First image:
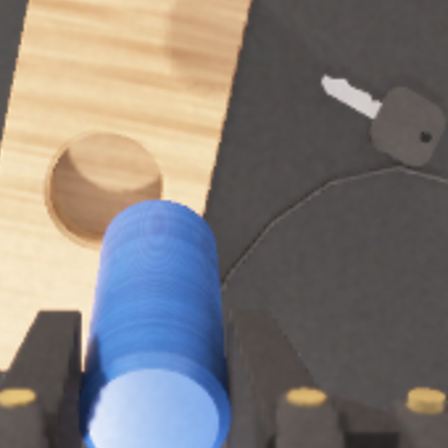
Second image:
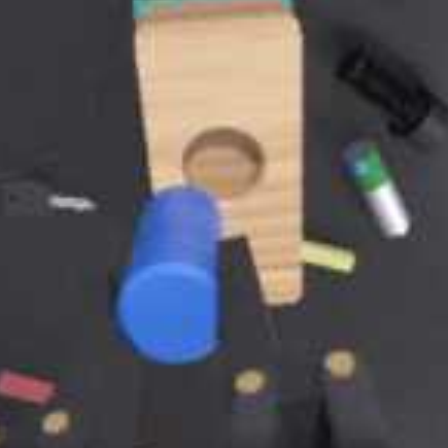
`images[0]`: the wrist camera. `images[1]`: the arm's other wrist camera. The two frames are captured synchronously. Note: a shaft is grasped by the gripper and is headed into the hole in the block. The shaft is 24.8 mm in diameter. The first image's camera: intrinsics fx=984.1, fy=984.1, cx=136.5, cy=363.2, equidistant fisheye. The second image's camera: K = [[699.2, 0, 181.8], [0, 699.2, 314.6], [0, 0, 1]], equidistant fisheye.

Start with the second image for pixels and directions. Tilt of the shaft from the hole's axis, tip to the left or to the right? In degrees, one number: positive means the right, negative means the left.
1
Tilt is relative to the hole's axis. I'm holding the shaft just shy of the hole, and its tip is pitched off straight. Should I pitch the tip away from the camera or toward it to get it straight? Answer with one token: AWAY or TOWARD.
TOWARD
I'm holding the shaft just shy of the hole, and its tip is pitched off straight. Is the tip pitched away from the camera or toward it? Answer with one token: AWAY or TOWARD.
AWAY
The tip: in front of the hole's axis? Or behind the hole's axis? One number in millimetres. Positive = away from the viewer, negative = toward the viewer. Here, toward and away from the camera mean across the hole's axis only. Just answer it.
-3.2
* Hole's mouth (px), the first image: [106, 190]
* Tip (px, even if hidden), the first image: [159, 249]
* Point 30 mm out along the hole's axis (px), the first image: [102, 210]
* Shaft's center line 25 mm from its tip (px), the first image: [157, 302]
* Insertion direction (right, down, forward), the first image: [0.00, -0.32, 0.95]
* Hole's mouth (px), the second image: [221, 167]
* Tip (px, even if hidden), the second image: [182, 222]
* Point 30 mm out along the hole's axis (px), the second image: [226, 208]
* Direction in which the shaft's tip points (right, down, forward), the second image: [0.03, -0.43, 0.90]
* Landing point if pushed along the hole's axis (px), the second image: [182, 161]
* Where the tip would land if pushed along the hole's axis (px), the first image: [155, 214]
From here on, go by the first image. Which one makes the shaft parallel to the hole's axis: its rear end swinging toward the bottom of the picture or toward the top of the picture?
Up
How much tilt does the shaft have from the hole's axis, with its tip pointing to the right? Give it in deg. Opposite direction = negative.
2
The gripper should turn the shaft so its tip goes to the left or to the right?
So the tip goes to the left.
